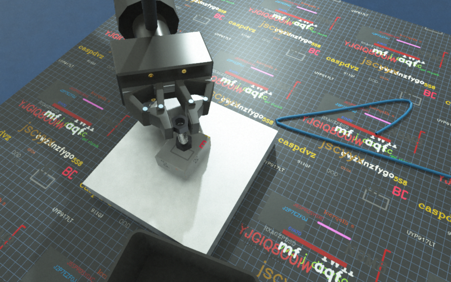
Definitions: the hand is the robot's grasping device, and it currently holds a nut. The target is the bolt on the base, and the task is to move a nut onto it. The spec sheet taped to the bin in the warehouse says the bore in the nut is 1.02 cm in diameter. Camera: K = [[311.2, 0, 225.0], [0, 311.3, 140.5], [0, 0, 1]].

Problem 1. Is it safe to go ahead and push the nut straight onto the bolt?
Yes. It's lined up and straight, so slide it straight on.
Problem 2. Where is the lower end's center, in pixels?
(180, 126)
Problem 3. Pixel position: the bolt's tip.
(180, 127)
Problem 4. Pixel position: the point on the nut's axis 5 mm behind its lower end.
(180, 124)
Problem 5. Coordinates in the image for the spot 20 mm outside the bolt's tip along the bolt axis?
(178, 114)
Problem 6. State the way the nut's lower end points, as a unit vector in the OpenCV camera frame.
[0.00, 0.54, 0.84]
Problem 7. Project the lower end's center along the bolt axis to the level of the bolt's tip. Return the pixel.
(180, 127)
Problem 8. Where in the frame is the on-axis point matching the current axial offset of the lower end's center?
(180, 126)
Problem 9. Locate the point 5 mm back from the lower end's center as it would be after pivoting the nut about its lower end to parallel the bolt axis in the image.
(180, 124)
